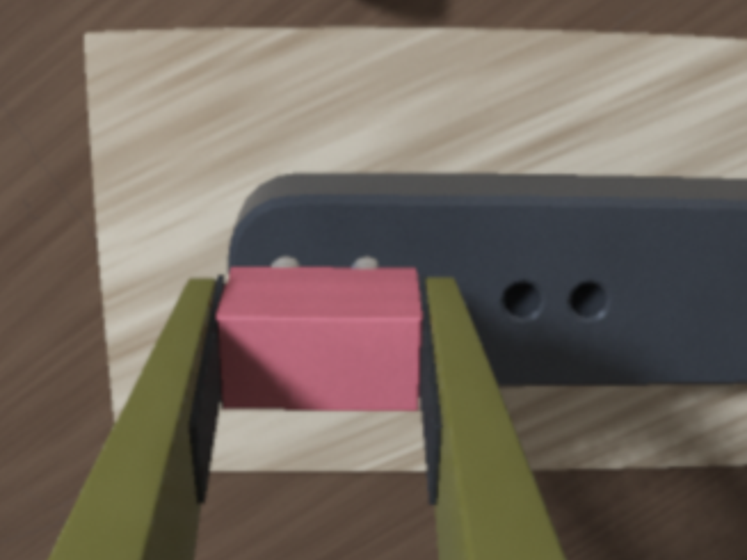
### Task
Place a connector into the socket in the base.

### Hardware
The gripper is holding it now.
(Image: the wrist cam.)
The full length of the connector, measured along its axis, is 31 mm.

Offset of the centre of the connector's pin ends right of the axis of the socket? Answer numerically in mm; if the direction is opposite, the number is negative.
-35.1
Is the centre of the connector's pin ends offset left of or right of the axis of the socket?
Left
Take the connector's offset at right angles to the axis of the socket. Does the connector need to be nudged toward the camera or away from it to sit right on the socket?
Away from it
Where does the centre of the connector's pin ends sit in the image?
(326, 271)
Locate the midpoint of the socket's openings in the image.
(556, 301)
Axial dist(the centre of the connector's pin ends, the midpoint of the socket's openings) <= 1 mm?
No
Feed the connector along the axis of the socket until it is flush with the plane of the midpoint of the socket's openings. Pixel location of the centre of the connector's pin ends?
(329, 222)
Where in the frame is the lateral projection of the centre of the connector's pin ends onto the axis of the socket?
(581, 358)
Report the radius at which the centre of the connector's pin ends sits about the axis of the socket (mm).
42.3
